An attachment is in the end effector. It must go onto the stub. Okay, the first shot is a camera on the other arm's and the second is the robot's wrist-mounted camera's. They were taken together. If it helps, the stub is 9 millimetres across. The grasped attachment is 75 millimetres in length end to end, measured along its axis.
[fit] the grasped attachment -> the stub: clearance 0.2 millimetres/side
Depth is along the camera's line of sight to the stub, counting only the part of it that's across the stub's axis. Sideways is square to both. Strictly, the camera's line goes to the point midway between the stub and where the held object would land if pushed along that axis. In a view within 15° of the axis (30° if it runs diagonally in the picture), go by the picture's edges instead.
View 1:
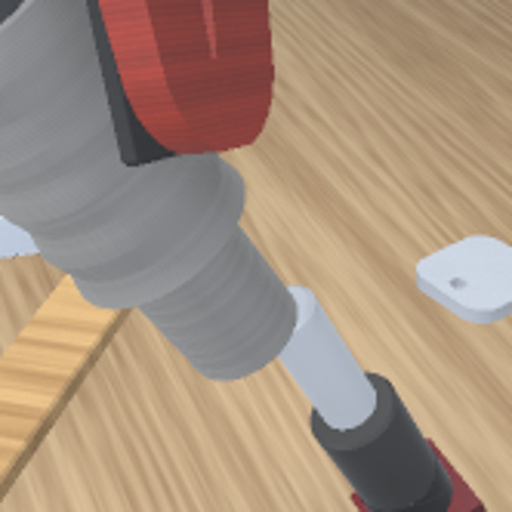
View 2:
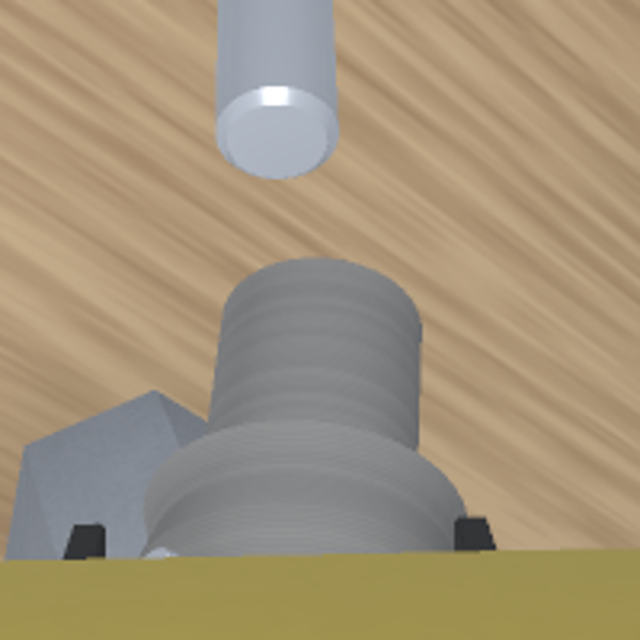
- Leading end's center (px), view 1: [246, 334]
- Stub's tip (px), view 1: [282, 306]
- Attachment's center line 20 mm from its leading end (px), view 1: [148, 219]
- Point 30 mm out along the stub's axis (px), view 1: [166, 136]
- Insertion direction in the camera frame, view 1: [0.32, 0.53, 0.79]
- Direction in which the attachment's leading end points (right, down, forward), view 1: [0.39, 0.54, 0.75]
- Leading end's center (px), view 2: [321, 325]
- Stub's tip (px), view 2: [277, 142]
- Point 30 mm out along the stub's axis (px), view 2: [281, 475]
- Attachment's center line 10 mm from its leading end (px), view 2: [313, 430]
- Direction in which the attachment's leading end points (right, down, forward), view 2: [0.06, -0.73, 0.68]
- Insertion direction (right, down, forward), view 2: [-0.03, -0.74, 0.67]
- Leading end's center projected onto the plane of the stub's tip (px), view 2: [319, 246]
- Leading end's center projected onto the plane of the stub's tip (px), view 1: [275, 372]
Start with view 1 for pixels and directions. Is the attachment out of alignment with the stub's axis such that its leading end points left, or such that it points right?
Right
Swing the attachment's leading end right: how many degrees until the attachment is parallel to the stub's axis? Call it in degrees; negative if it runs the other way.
-3
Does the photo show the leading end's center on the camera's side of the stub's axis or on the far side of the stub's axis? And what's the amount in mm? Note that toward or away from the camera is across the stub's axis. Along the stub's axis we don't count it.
9.5 mm to the camera's side
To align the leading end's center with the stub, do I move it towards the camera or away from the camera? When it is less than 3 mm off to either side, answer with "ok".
Away
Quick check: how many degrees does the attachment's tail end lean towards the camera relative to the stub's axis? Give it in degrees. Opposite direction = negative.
-4
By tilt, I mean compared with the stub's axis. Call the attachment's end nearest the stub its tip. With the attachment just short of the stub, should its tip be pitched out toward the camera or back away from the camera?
Back away from the camera
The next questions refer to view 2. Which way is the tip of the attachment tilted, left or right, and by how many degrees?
Right, 5 degrees
